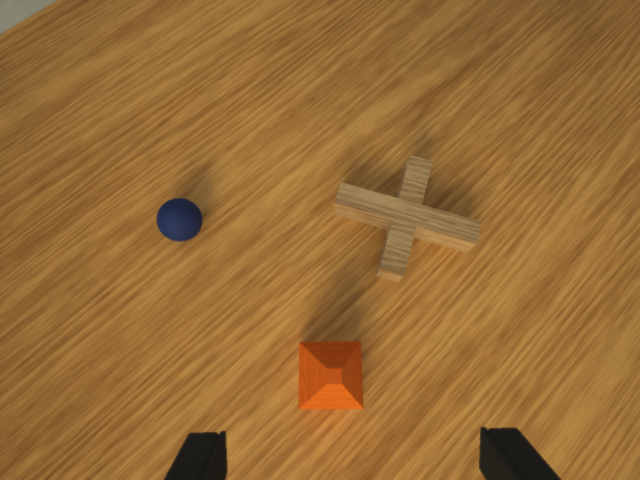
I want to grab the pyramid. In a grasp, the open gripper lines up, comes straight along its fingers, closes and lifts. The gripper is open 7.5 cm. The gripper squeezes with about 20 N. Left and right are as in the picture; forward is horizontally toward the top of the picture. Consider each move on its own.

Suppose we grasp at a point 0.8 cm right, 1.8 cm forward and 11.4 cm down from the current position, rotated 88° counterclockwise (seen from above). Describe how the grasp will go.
It's held firmly, and lifts cleanly.

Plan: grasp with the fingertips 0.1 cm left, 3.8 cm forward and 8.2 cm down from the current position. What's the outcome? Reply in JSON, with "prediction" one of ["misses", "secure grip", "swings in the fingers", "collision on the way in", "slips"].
{"prediction": "slips"}

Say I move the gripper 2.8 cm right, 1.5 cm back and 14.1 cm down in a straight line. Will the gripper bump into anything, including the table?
Yes.

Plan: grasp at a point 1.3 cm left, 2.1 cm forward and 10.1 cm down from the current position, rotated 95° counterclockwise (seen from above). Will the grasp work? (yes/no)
yes

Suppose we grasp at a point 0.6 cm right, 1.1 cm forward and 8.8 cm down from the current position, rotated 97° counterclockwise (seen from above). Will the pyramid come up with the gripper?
Yes.

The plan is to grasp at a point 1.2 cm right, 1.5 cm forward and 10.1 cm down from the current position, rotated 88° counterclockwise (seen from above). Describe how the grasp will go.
It's held firmly, and lifts cleanly.

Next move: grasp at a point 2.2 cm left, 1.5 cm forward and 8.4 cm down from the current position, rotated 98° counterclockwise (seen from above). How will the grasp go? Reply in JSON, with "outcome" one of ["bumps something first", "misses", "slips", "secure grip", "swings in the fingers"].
{"outcome": "slips"}

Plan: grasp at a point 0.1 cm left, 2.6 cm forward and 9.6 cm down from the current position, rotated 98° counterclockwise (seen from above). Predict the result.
It's held firmly, and lifts cleanly.

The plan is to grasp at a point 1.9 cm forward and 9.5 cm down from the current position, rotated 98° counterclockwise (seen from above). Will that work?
Yes
